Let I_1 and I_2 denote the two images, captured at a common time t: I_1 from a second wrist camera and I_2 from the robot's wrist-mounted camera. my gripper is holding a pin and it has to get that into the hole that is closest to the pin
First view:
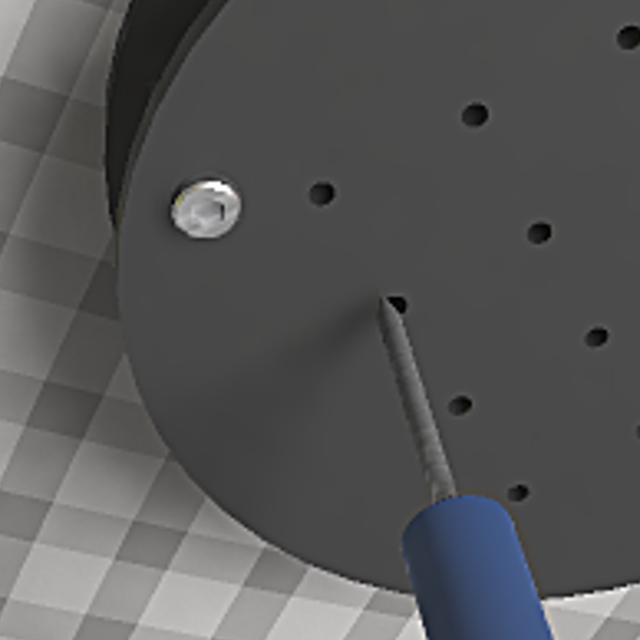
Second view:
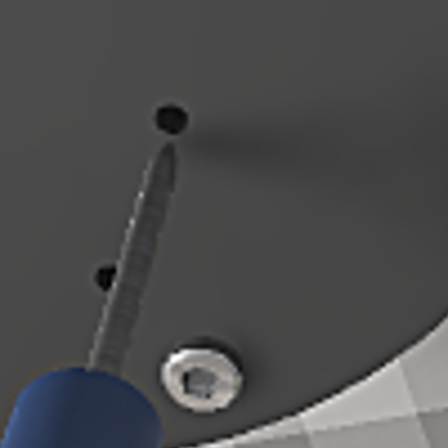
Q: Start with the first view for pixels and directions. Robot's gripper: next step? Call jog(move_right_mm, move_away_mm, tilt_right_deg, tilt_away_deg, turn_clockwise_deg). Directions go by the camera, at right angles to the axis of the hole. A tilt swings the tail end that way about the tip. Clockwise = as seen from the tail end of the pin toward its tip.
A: jog(1.0, 1.8, 0, 0, 0)
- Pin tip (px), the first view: [382, 297]
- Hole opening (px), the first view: [394, 306]
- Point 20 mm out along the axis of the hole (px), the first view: [435, 434]
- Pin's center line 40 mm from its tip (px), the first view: [470, 578]
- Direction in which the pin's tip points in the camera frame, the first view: [-0.27, -0.62, 0.74]
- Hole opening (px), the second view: [171, 119]
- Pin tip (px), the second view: [170, 142]
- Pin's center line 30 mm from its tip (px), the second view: [101, 382]
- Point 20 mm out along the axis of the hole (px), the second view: [127, 270]
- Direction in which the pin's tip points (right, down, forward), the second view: [0.24, -0.53, 0.81]
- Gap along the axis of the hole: 0.2 mm
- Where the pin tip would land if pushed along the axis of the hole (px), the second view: [171, 141]
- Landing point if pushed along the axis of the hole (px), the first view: [381, 296]
